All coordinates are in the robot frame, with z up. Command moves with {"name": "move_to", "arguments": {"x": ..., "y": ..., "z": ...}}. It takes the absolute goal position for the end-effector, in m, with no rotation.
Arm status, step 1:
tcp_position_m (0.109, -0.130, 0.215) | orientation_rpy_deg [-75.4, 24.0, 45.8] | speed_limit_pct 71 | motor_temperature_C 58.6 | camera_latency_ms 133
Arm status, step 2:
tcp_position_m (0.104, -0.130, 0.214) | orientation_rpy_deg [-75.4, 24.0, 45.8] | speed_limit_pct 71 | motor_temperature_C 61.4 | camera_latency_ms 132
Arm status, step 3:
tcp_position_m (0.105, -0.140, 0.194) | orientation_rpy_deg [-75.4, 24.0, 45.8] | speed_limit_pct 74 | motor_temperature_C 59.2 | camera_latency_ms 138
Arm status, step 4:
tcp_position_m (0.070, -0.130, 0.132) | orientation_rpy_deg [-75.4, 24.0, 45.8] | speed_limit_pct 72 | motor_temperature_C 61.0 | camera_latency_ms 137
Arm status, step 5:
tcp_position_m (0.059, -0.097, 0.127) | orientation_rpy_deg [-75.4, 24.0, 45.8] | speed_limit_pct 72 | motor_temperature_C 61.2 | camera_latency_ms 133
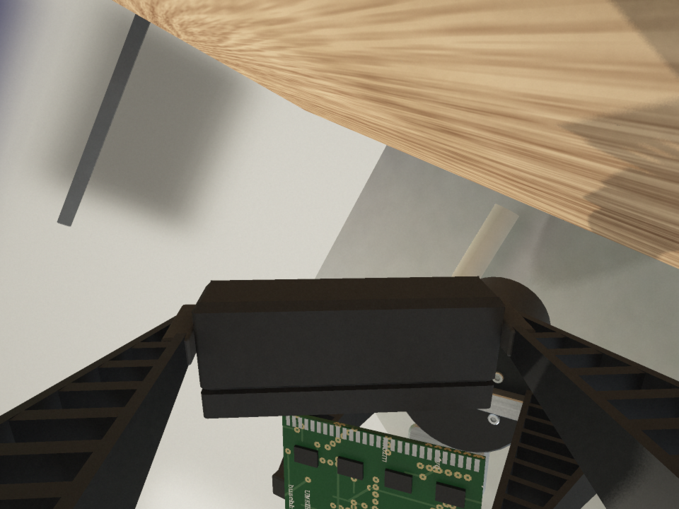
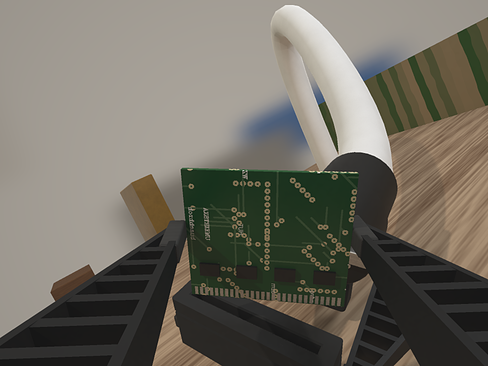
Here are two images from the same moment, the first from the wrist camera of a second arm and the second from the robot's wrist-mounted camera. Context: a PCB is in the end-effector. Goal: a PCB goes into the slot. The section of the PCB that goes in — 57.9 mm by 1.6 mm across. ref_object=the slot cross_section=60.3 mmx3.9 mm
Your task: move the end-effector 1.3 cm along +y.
{"name": "move_to", "arguments": {"x": 0.059, "y": -0.084, "z": 0.127}}
